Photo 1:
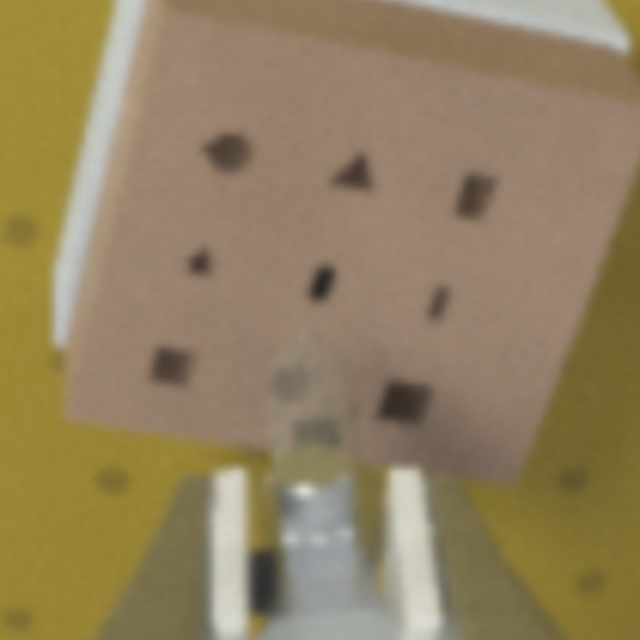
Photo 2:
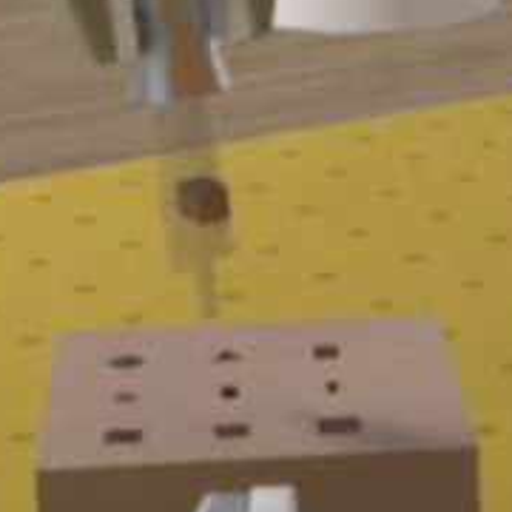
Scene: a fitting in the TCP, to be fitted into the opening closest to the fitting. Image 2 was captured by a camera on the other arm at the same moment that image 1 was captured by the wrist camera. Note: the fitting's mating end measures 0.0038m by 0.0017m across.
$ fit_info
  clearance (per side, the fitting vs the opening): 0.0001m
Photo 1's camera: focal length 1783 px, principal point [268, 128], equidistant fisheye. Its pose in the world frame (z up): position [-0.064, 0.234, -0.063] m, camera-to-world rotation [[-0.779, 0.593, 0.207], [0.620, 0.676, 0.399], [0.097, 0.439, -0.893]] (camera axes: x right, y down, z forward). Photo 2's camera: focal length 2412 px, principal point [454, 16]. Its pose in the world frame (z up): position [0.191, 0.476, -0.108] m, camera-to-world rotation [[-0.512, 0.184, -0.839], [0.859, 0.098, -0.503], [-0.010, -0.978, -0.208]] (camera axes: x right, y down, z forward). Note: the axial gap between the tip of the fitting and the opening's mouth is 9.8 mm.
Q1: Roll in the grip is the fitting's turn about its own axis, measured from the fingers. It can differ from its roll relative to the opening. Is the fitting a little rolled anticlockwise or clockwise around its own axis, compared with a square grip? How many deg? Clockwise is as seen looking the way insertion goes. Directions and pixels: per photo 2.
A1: Can't tell exactly from this view: probably between 5° clockwise and 36° anticlockwise. I'd look again from closer, or from another side.
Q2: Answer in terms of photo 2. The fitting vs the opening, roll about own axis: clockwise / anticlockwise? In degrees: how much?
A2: Hard to tell from this view: probably between 8° clockwise and 33° anticlockwise. I'd look again from closer, or from another side.
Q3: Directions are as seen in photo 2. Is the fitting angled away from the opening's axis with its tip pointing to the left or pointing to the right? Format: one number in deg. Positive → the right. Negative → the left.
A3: +5
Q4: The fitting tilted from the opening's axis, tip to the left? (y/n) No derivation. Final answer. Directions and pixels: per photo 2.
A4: No
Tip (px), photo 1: [310, 342]
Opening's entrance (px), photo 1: [322, 284]
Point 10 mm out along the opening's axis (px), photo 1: [335, 340]
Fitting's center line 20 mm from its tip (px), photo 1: [318, 467]
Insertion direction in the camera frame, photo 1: [-0.10, -0.44, 0.89]
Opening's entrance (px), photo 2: [229, 392]
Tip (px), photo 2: [208, 315]
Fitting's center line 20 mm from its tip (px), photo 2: [187, 148]
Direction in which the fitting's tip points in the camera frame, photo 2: [0.10, 0.97, 0.20]
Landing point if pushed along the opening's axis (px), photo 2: [210, 395]
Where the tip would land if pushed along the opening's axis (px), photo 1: [298, 287]
